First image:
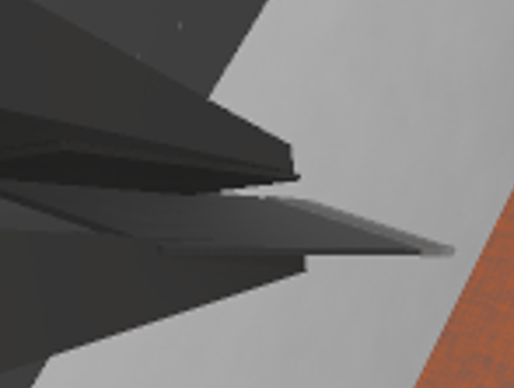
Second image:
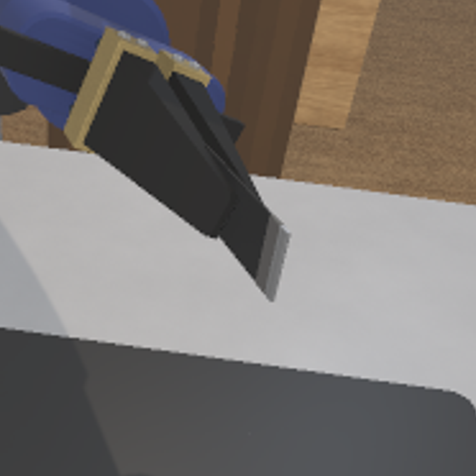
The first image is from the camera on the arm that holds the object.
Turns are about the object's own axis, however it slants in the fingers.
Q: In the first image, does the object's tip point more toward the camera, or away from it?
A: Away

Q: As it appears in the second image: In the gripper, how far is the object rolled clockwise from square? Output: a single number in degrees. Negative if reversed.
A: -23

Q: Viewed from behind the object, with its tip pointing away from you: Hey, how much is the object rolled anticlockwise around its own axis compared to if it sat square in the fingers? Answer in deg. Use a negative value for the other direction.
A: -23

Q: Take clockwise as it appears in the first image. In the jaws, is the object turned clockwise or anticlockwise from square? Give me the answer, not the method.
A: Clockwise
